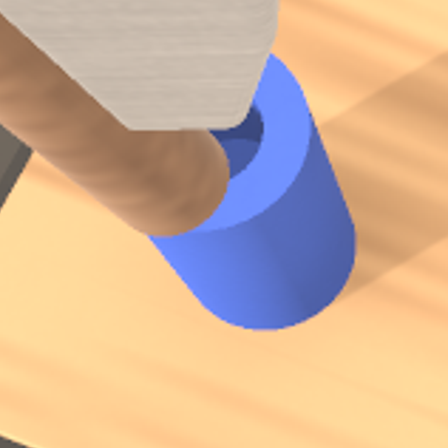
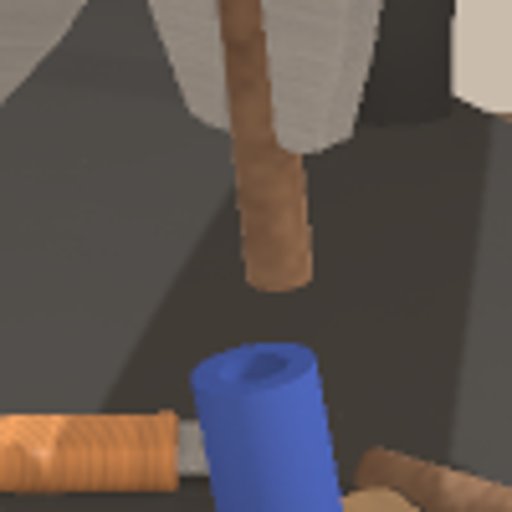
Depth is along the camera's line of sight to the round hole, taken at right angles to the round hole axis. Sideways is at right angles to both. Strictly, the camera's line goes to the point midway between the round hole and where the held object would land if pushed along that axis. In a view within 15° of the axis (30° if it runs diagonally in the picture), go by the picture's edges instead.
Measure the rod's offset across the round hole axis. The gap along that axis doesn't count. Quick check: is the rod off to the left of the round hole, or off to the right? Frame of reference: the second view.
It's off to the right.
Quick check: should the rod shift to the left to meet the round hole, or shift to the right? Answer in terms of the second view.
It should shift to the left.
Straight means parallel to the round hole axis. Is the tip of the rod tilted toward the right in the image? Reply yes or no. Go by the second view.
no
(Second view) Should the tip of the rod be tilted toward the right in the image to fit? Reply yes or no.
yes
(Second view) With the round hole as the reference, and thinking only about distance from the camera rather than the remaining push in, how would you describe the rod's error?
Further from the camera than the target
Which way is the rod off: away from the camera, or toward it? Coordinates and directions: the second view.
away
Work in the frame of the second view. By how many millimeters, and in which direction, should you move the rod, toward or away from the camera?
4 mm toward the camera
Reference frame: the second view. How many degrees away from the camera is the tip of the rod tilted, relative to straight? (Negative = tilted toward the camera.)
7°
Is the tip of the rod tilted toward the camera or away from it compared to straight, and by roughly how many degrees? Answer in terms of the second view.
Away from the camera, 7°
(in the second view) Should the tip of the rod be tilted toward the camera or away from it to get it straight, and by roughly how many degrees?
Toward the camera, 7°
